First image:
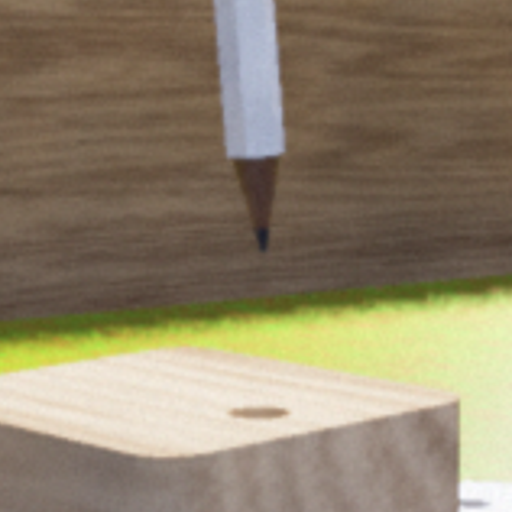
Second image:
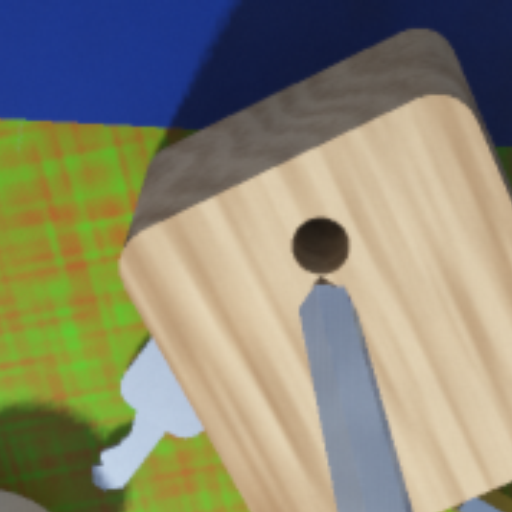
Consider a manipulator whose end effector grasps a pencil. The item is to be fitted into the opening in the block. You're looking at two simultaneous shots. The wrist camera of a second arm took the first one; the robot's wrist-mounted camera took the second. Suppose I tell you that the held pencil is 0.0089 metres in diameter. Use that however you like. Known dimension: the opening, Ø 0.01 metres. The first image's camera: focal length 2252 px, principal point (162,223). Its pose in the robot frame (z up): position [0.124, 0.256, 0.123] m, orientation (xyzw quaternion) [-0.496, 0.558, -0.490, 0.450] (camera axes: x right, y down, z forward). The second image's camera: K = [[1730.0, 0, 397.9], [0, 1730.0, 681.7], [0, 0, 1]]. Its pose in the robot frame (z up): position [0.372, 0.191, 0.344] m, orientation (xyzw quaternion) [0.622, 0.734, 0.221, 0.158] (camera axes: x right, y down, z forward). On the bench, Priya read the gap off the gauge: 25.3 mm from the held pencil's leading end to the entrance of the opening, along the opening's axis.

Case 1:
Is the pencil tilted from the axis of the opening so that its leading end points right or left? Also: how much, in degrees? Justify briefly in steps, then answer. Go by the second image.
Leading end at (320,278)
50 mm back along its center line: (348,399)
If it were straight, that would be at (322,400)
The difference has a component of 26.6 px right
At about 7.56 px/mm, that's 26.6 / 7.56 = 3.5 mm
Its tail end leans asin(3.5 / 50) = 4° that way, so its leading end points left
Answer: left, 4°
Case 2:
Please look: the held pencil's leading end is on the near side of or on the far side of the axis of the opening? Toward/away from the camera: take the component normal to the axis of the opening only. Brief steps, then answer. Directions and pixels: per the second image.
The second image: leading end at (320,278), opening at (320,246)
The first image: leading end at (263,251), opening at (259,412)
Let g be the gap along the axis, d the offset away from the second image's camera, and s the offset to the right in the second image
s ≈ -0.1 mm
In the second image it looks 5.0 mm out along the axis: 0.3 g + 0.95 d = 5.0
In the first image it looks 24.3 mm out along the axis: 0.98 g + 0.19 d - 0.06 s = 24.3
Solving: g = 25.3 mm, d = -2.7 mm
Answer: near side
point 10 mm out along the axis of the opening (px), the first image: (258,348)
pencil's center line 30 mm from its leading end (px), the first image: (247,53)
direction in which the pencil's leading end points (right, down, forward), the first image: [0.08, 0.99, 0.14]
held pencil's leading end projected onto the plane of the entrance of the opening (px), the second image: (319,230)
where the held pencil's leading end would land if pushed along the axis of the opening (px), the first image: (265,416)
